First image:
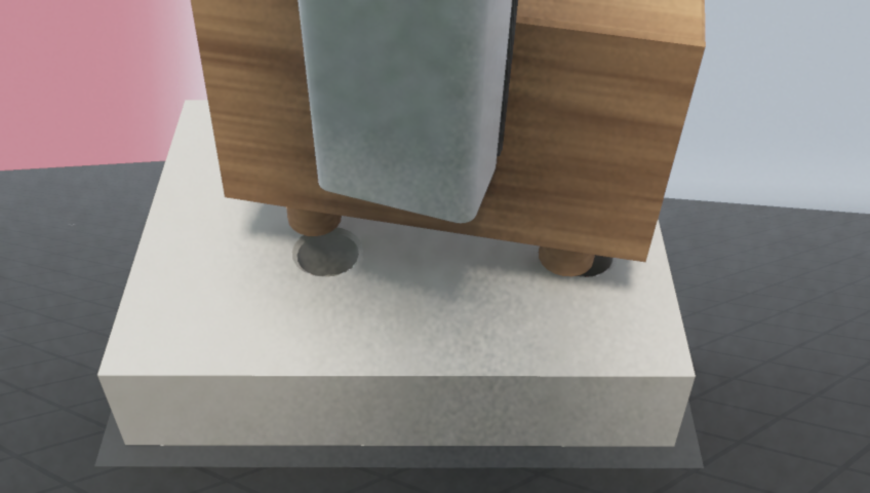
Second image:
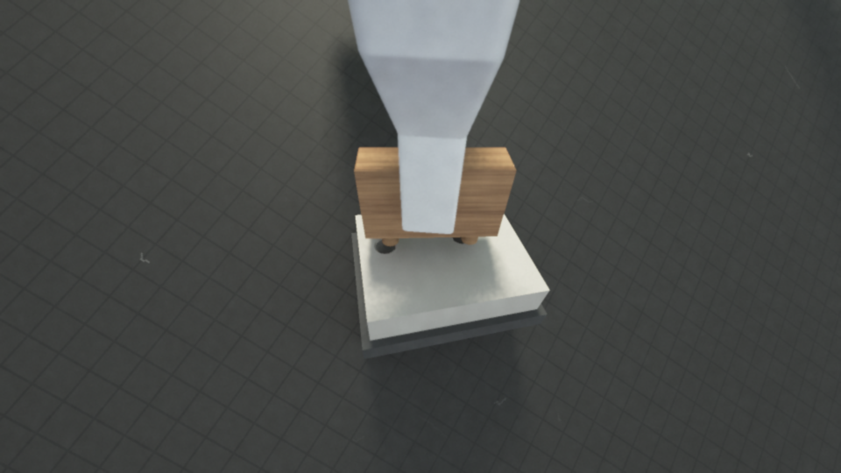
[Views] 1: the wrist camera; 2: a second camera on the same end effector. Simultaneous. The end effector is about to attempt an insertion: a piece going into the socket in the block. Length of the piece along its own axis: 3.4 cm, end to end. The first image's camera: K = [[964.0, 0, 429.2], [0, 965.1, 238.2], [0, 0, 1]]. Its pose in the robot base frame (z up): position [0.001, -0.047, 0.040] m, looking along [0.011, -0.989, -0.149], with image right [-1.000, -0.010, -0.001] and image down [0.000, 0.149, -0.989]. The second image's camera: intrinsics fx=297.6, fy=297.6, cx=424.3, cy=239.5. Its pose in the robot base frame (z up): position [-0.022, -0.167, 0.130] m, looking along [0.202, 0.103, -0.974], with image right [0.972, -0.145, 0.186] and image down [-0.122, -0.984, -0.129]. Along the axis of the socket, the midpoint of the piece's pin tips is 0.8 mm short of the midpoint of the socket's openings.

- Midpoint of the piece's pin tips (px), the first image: [438, 240]
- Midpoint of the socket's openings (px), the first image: [454, 251]
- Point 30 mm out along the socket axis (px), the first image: [458, 20]
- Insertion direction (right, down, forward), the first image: [0.01, 0.72, 0.70]
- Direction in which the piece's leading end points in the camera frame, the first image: [-0.03, 0.70, 0.72]
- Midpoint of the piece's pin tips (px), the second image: [430, 240]
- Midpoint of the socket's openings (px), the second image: [424, 240]
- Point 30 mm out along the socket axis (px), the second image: [430, 172]
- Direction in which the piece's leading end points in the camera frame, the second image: [-0.03, 0.70, 0.72]
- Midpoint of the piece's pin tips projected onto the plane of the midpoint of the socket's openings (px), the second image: [429, 242]
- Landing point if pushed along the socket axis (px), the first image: [438, 244]
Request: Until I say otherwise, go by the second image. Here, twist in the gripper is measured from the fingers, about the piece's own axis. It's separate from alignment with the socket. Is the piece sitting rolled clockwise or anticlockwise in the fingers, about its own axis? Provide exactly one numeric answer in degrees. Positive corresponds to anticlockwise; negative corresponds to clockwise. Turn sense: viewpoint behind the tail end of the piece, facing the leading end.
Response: 7
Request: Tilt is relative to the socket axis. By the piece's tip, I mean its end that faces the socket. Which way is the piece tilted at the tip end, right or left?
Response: Right
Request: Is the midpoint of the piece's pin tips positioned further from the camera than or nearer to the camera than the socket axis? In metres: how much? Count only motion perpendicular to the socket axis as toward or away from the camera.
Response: Nearer, 0.0004 m
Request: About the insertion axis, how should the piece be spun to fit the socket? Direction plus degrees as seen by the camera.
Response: CCW 10°
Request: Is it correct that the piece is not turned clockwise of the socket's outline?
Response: No
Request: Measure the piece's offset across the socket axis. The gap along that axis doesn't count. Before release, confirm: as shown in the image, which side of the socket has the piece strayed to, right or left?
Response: Right
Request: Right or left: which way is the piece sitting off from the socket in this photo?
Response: right
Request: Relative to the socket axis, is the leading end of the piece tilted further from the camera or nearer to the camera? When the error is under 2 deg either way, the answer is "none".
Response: none
